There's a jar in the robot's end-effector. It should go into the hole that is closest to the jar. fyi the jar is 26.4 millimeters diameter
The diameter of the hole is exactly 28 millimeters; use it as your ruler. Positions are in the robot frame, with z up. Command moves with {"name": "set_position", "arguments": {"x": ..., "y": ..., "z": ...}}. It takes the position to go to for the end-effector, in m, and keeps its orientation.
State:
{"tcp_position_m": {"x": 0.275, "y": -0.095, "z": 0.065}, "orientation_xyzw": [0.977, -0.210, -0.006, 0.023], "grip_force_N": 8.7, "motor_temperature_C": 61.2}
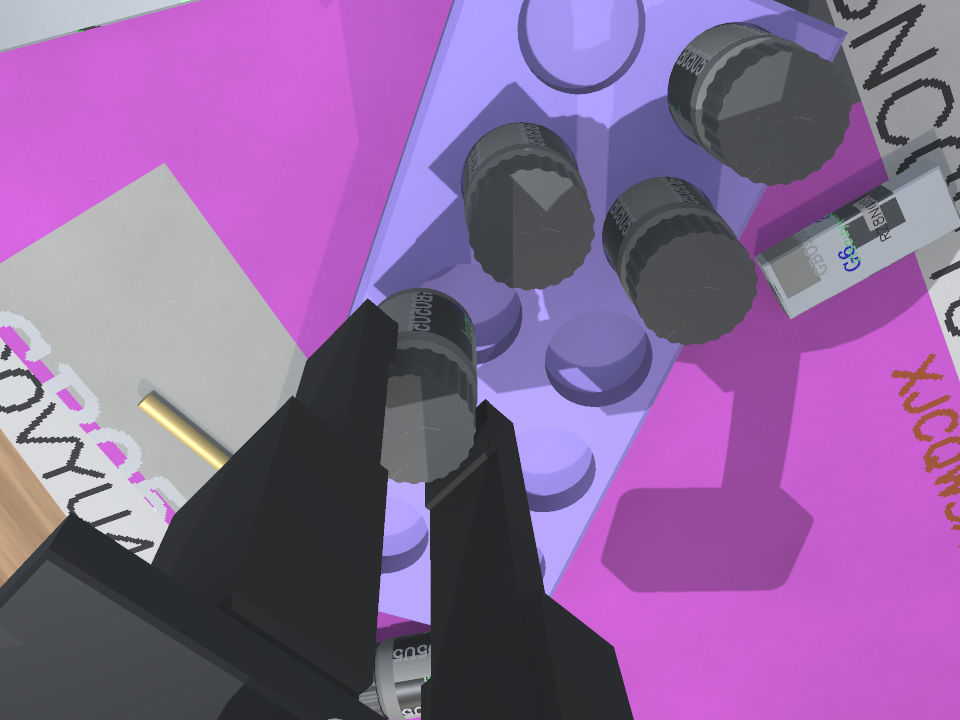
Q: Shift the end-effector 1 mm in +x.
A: {"name": "set_position", "arguments": {"x": 0.276, "y": -0.095, "z": 0.065}}
